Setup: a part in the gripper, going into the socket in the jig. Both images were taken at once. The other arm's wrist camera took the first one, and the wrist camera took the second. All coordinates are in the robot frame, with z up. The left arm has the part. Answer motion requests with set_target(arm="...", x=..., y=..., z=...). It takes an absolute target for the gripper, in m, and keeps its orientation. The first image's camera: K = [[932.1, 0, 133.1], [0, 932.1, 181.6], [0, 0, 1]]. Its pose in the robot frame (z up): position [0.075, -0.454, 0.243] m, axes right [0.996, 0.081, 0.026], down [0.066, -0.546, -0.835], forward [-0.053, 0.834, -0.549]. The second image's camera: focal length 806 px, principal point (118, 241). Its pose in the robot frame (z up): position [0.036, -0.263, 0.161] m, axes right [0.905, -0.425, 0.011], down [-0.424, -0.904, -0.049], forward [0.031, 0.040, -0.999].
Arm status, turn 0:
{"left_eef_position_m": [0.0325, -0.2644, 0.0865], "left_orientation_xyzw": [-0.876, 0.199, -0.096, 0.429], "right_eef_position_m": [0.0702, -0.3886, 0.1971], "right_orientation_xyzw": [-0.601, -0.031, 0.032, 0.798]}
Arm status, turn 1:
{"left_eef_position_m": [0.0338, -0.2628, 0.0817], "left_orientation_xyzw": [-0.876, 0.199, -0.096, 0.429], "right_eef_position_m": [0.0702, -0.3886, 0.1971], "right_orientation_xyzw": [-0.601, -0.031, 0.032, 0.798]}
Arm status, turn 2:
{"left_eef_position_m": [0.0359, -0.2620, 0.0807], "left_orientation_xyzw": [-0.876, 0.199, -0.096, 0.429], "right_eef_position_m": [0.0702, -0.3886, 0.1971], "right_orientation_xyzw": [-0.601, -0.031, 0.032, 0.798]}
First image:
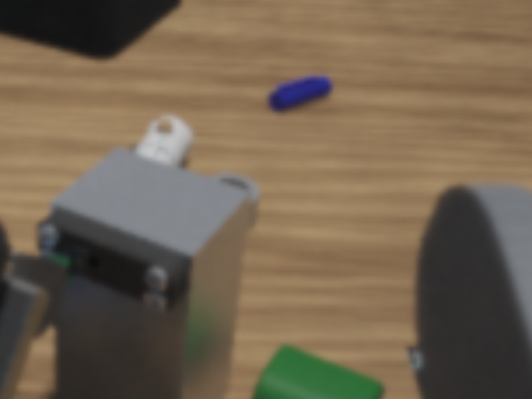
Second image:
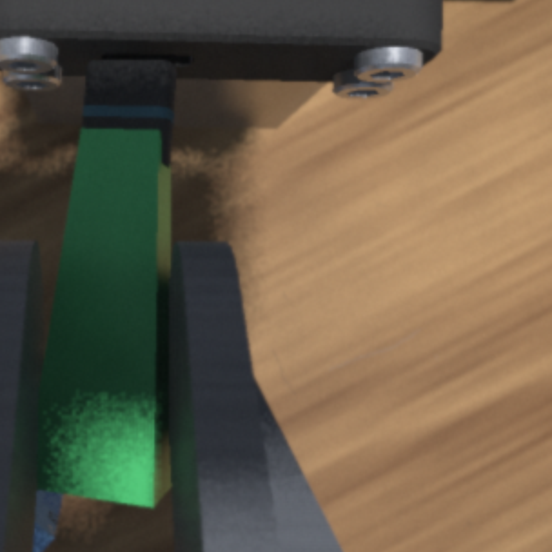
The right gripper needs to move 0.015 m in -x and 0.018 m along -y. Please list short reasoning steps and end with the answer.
Now at [0.0702, -0.3886, 0.1971]
Move by [-0.0150, -0.0180, 0.0000]
x: 0.0702 - 0.0150 = 0.0552
y: -0.3886 - 0.0180 = -0.4066
z: 0.1971 + 0.0000 = 0.1971
So: set_target(arm="right", x=0.0552, y=-0.4066, z=0.1971)
